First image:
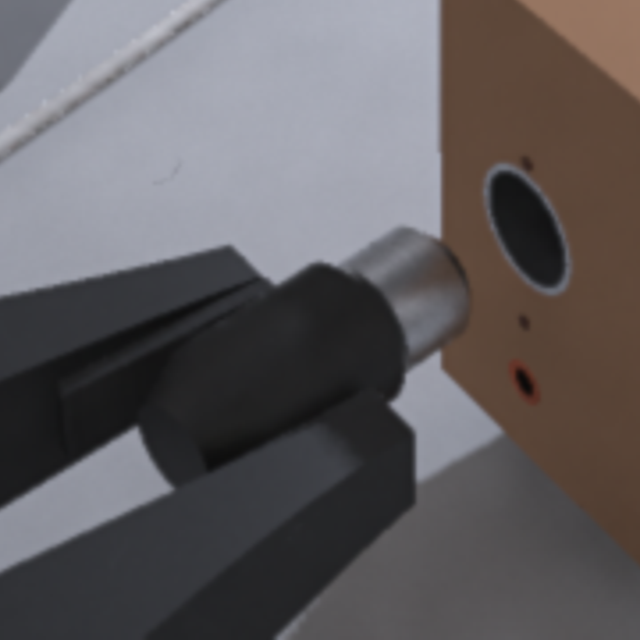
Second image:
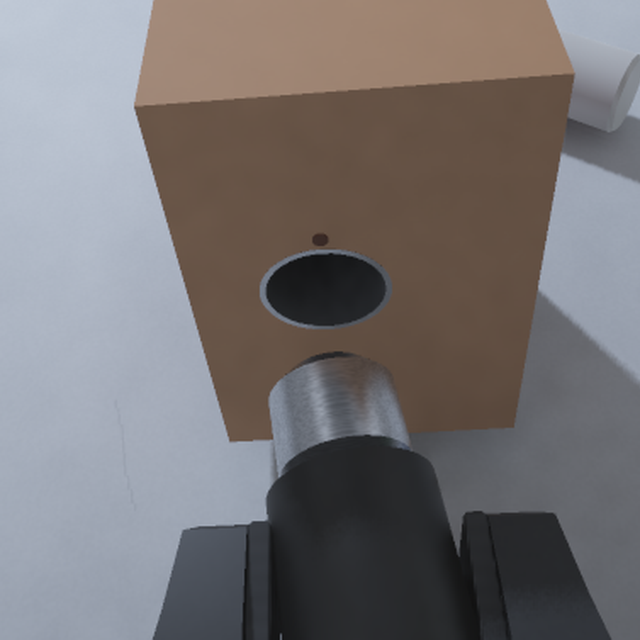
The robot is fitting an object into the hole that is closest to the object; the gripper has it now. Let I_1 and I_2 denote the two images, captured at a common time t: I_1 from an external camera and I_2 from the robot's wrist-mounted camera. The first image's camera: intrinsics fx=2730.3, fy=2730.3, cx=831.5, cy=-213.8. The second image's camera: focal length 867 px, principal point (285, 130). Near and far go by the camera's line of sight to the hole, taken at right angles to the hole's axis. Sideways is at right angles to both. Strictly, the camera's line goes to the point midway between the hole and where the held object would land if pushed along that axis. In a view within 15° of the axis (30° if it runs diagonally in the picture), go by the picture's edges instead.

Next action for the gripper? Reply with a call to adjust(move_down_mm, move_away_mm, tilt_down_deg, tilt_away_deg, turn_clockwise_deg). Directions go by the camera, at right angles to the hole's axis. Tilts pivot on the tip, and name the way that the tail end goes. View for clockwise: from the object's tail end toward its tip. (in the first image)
adjust(0.2, 0.0, -5, 5, 0)
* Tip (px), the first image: (440, 272)
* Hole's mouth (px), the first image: (526, 229)
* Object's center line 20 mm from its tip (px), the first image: (310, 360)
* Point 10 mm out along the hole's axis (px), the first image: (459, 264)
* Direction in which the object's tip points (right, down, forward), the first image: [0.64, -0.38, 0.67]
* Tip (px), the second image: (328, 377)
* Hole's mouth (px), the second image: (325, 291)
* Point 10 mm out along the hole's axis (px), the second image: (328, 358)
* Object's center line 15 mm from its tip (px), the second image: (352, 499)
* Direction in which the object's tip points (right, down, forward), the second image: [-0.13, -0.66, 0.74]
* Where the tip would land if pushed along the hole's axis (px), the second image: (324, 290)
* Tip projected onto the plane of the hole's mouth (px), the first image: (526, 227)
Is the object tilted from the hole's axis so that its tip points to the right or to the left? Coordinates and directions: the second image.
Left
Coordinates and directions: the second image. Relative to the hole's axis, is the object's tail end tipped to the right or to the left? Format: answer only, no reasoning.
Right
